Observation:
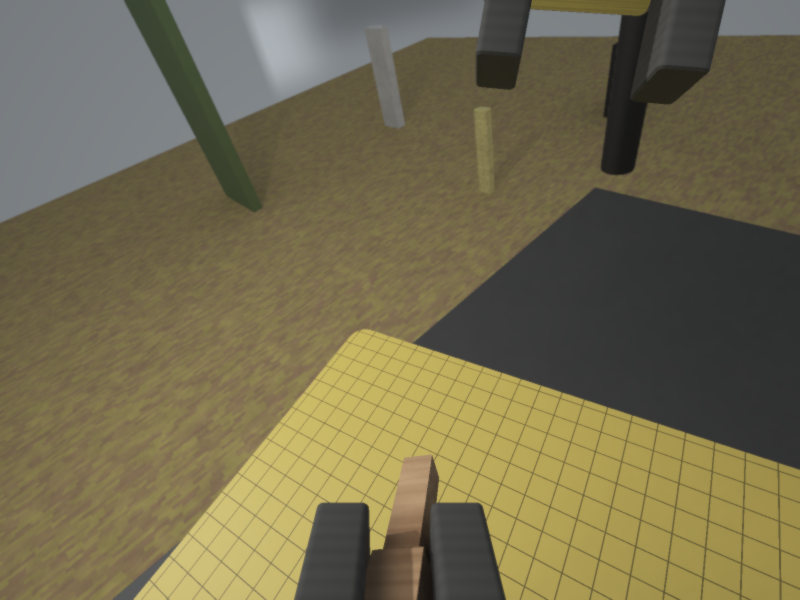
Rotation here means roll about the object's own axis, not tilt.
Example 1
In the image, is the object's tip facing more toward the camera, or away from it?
Away

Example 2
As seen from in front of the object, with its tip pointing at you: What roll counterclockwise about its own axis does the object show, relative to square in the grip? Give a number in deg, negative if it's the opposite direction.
-16
